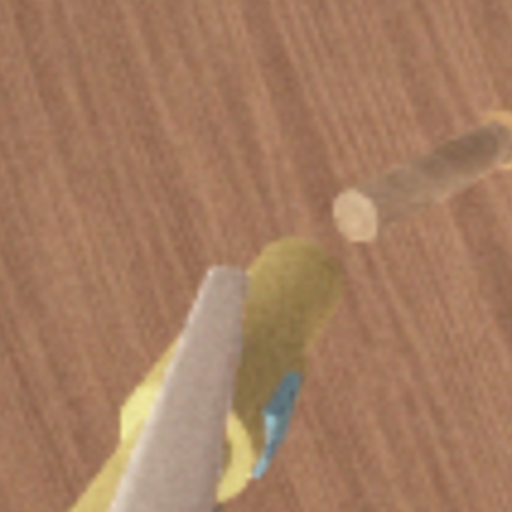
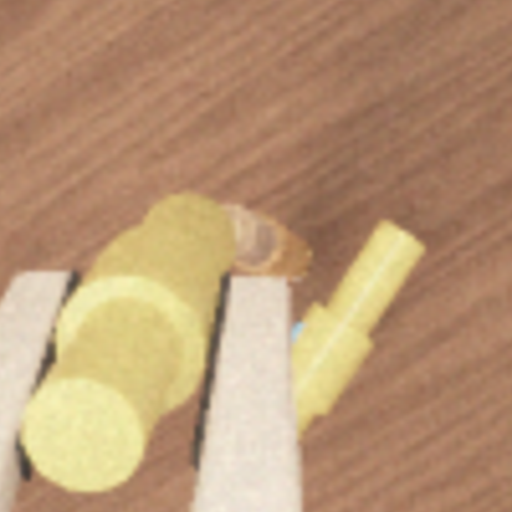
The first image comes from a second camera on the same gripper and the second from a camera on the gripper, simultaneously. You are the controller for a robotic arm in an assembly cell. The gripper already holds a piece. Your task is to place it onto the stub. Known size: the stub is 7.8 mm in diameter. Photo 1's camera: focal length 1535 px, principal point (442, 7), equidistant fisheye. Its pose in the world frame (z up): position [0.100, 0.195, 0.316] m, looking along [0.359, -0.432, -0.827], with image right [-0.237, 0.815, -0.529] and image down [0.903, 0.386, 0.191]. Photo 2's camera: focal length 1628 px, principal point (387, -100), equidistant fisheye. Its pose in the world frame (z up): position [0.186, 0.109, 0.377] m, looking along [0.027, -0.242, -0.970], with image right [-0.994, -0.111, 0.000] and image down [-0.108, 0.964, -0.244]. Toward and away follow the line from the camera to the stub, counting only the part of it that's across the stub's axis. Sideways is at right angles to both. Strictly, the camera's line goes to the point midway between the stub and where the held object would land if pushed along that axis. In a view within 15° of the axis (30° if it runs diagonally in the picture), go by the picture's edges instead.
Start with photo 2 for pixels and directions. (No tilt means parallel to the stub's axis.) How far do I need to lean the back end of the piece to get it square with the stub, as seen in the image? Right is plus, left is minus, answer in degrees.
2°

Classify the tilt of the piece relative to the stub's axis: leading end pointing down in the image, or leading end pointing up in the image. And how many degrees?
up, 19 deg

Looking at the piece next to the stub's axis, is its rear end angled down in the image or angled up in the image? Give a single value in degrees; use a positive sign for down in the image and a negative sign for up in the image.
19

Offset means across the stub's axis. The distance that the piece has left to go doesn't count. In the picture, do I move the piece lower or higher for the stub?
Move it higher in the picture.

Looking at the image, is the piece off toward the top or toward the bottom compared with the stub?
It's off toward the bottom of the image.
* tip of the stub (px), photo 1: (348, 220)
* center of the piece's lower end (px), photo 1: (300, 278)
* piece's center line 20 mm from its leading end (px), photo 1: (251, 349)
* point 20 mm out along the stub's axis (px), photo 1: (262, 264)
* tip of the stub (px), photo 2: (228, 230)
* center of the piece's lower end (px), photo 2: (189, 238)
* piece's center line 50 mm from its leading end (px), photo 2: (115, 374)
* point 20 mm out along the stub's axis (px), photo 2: (213, 223)
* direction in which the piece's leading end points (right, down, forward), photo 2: [0.04, -0.08, 1.00]
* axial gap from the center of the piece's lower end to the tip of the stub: 13.0 mm
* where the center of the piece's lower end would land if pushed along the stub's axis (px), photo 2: (200, 242)
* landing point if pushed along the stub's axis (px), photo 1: (354, 248)
